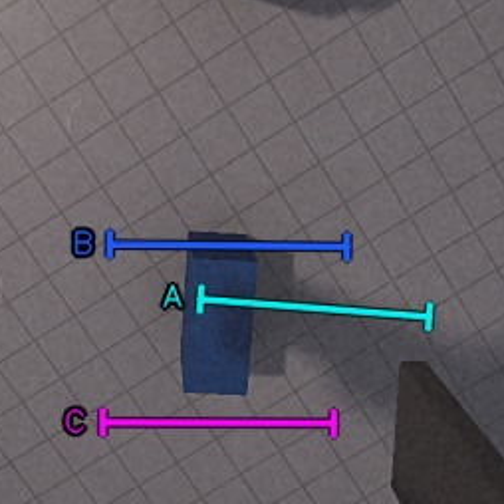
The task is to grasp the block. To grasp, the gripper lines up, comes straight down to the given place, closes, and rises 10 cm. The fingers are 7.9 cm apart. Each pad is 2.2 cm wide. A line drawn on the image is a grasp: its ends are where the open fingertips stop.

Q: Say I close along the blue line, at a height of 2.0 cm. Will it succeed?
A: Yes.
